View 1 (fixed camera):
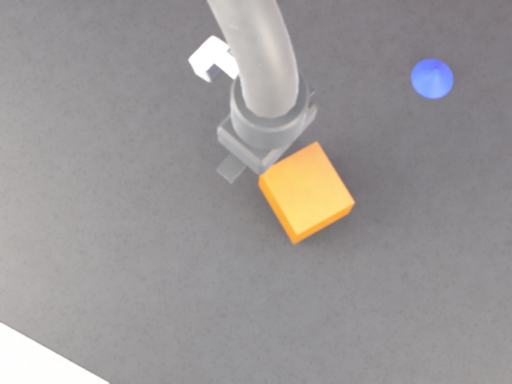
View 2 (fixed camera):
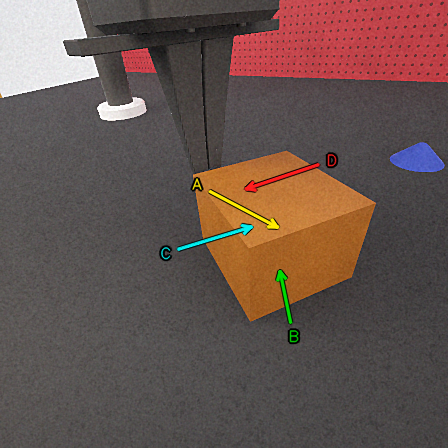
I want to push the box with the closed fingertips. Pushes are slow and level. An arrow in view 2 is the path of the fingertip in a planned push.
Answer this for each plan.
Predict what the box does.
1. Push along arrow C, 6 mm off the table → It slides, and turns clockwise by about 45° (seen from above).
